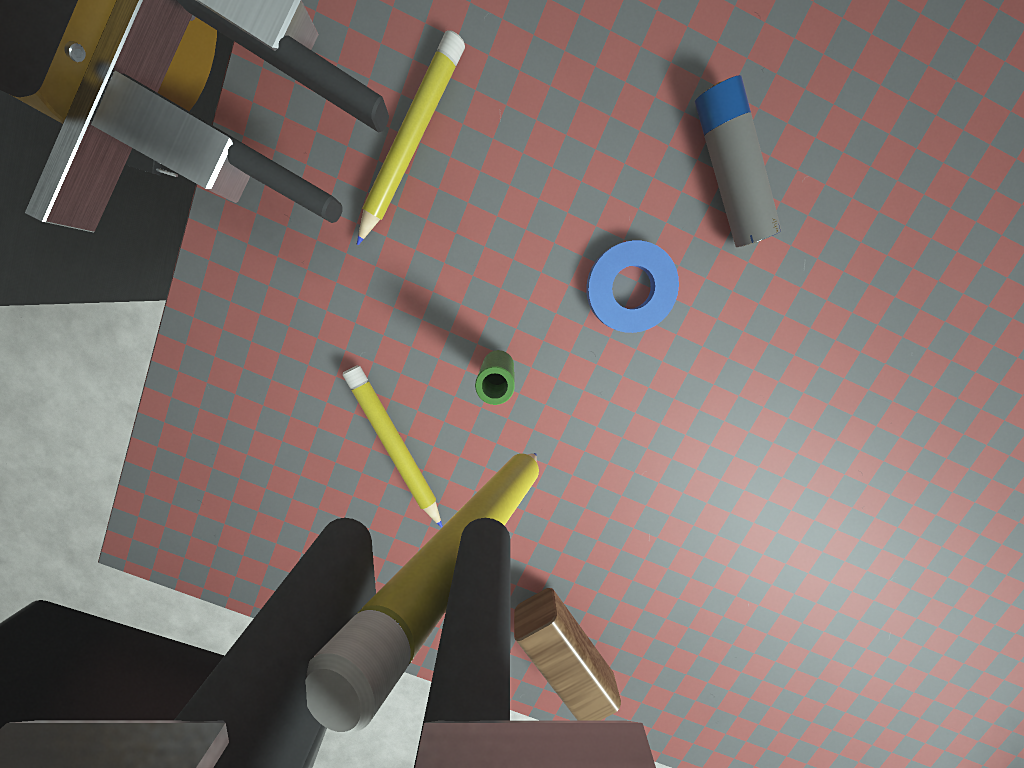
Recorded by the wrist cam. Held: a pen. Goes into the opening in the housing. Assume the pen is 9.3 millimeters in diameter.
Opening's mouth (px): [494, 386]
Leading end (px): [535, 454]
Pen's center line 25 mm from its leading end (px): [513, 480]
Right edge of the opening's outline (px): [507, 385]
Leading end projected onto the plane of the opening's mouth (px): [530, 421]
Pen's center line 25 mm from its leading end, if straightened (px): [540, 490]
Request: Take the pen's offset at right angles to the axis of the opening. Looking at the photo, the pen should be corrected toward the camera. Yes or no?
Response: Yes
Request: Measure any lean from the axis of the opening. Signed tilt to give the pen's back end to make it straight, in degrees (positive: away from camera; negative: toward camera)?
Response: +6°
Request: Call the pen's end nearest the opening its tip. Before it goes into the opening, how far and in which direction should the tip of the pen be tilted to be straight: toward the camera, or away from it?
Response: 6° toward the camera
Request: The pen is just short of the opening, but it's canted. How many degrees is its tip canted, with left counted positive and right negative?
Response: -16°
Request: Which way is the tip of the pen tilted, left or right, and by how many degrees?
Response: Right, 16 degrees
